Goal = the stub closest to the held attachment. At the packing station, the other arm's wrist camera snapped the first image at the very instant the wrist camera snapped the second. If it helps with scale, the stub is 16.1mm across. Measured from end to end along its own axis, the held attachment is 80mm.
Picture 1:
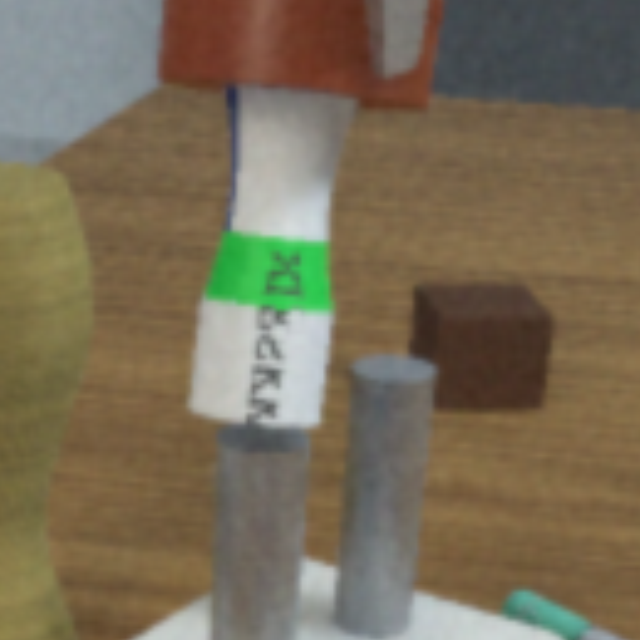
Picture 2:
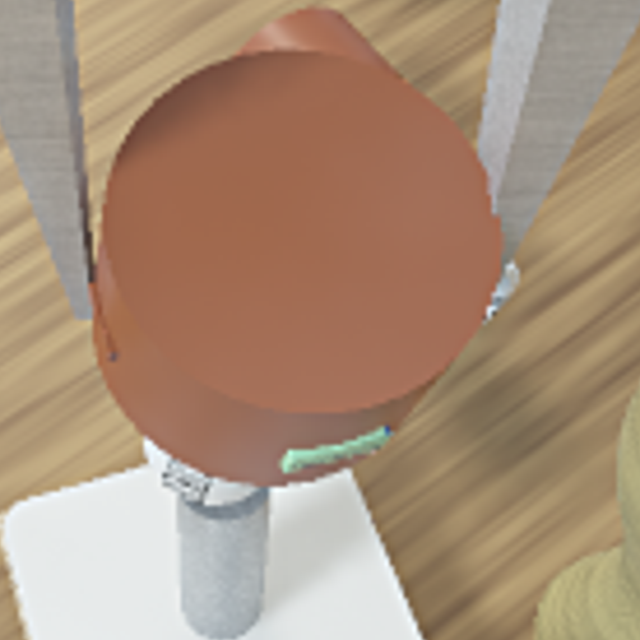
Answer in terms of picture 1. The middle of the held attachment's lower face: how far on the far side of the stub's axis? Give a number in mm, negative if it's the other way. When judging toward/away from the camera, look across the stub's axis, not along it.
-4.2
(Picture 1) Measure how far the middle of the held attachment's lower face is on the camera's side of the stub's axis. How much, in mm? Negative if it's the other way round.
4.2
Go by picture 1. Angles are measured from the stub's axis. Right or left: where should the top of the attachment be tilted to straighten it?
left
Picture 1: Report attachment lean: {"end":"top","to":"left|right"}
{"end":"top","to":"right"}
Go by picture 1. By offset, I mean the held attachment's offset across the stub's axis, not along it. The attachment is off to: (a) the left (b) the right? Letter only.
a
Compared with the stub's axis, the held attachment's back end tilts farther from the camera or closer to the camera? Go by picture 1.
Farther
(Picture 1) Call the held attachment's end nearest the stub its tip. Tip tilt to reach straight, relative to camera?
12.8° away from the camera.
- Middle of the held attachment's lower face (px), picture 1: (254, 416)
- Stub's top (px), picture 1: (263, 437)
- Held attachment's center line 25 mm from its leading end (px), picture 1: (271, 263)
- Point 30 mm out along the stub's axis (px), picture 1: (271, 262)
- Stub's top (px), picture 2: (223, 476)
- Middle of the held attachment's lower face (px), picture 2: (211, 440)
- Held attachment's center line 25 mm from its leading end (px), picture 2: (232, 389)
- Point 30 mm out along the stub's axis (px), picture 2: (225, 382)
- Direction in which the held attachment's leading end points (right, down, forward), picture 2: [-0.03, 0.32, 0.95]
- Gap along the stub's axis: 5.1 mm
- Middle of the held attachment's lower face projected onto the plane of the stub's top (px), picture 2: (211, 455)
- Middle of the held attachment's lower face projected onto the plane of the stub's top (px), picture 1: (252, 445)
